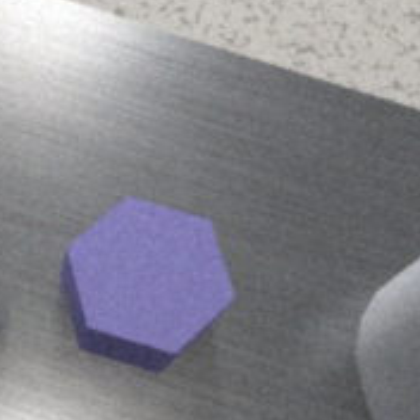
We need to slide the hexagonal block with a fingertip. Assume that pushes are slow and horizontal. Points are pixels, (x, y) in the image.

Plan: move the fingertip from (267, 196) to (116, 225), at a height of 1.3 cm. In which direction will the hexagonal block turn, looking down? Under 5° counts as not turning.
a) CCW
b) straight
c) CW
a
